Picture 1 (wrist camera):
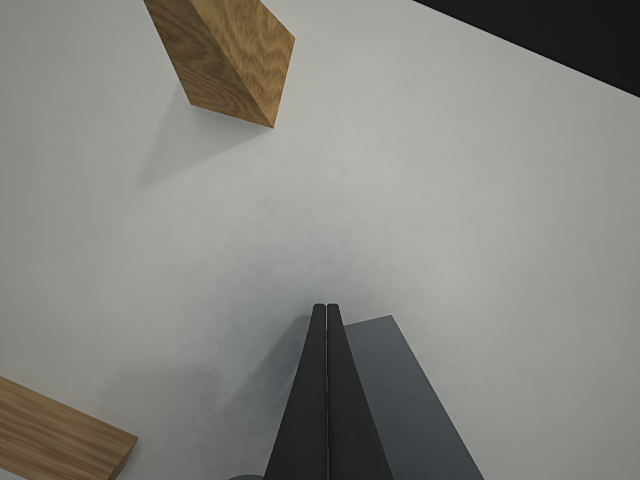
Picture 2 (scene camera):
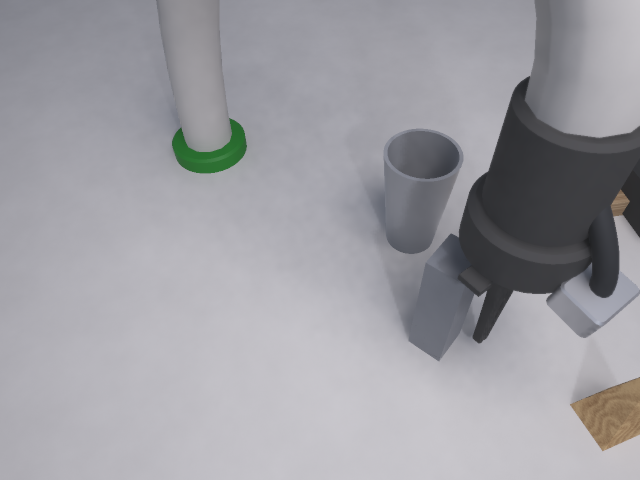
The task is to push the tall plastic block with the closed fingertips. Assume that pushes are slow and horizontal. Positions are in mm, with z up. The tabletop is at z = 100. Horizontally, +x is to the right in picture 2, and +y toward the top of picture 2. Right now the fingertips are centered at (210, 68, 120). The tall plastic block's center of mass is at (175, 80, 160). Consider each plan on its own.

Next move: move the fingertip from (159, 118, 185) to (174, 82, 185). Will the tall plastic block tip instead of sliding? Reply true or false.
true

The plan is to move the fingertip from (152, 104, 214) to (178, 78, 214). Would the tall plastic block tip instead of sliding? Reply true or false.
true
